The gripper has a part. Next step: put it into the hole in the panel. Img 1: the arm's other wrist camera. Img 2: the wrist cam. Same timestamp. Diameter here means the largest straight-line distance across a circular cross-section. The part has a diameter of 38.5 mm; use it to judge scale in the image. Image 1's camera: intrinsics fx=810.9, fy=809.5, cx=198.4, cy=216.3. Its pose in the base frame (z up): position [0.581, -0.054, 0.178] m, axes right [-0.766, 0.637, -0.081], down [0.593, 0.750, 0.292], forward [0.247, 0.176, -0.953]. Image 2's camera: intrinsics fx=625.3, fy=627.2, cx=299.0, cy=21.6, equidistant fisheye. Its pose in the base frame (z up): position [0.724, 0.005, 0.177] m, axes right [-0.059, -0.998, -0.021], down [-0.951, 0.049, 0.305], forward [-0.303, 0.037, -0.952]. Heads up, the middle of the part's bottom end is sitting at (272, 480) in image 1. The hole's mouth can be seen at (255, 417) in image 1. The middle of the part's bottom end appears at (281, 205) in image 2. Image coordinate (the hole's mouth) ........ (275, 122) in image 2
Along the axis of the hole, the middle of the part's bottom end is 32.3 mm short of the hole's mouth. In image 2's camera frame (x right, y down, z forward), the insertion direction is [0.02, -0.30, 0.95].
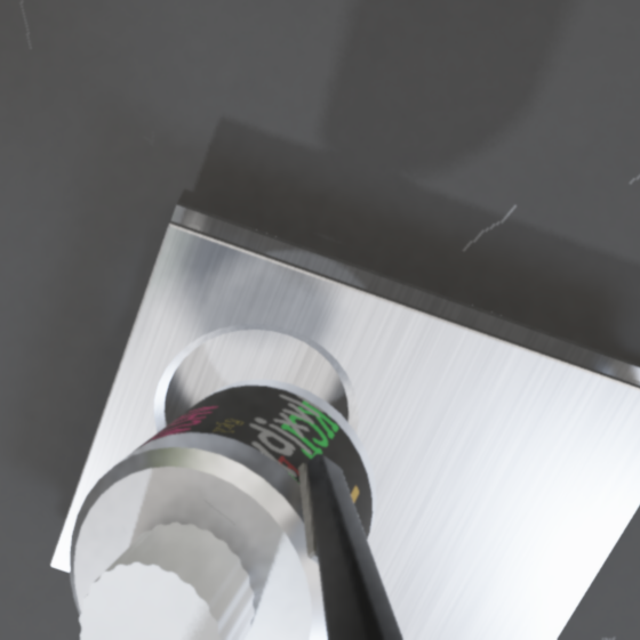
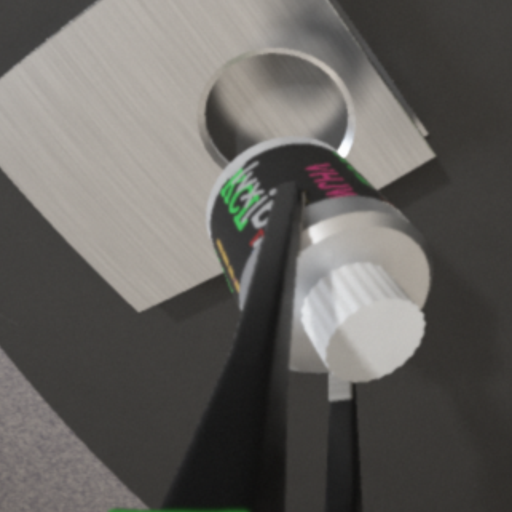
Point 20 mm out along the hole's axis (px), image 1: (253, 469)
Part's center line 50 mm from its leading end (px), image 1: (163, 622)
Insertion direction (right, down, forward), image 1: [0.08, -0.29, 0.95]
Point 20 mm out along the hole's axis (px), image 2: (271, 157)
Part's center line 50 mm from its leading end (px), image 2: (366, 328)
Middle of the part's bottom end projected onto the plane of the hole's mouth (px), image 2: (286, 143)
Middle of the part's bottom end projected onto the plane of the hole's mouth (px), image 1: (271, 392)
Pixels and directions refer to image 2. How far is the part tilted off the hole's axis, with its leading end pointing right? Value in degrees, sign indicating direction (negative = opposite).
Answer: -19
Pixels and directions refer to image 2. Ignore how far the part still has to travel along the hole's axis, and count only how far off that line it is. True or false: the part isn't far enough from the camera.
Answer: False
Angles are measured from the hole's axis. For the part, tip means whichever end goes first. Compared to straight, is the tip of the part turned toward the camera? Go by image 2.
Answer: No
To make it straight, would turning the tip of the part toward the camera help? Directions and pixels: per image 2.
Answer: Yes
